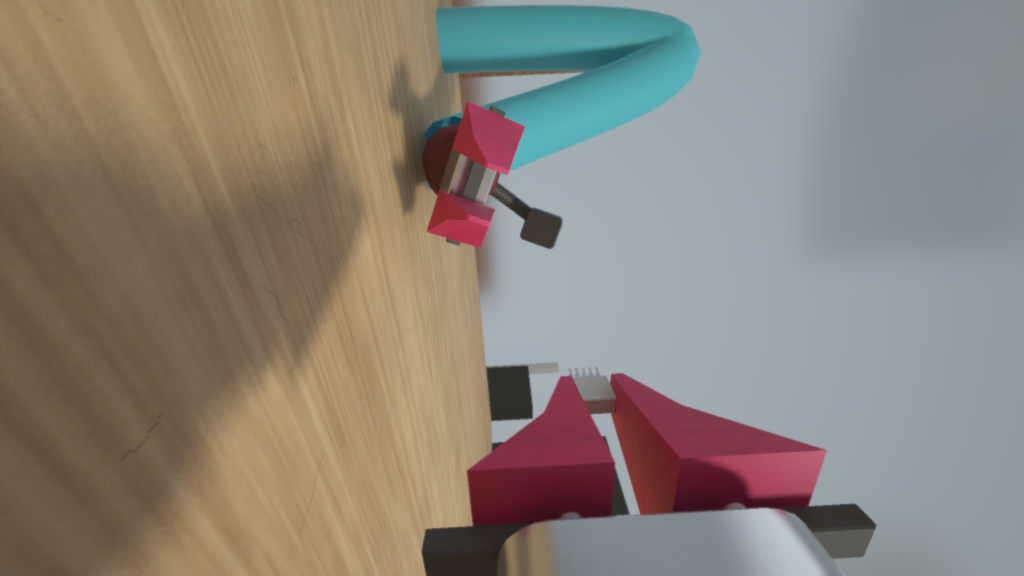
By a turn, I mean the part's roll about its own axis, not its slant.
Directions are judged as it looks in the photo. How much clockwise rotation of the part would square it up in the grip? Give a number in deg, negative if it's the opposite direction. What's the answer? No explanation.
0
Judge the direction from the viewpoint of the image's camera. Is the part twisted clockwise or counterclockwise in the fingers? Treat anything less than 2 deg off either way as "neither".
neither
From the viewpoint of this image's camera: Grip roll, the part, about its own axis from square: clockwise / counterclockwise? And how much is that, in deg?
0 deg
